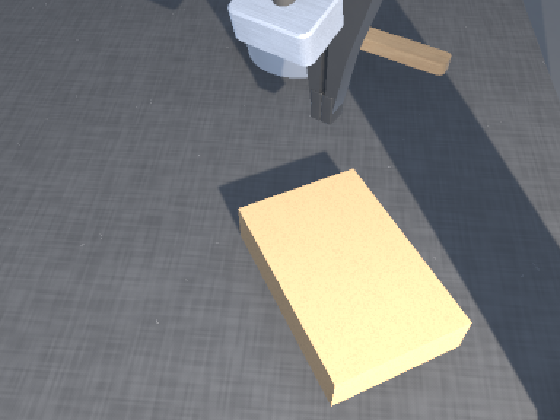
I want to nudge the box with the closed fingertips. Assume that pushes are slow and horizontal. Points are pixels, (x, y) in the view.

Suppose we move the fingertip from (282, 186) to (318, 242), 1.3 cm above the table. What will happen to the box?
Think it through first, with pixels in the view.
In the view, it goes mostly down.
The center of mass is at (343, 274).
The push's line passes through the center of mass.
Pushing down, through the center of mass, slides it with almost no turn.
Answer: It slides along with almost no turn.
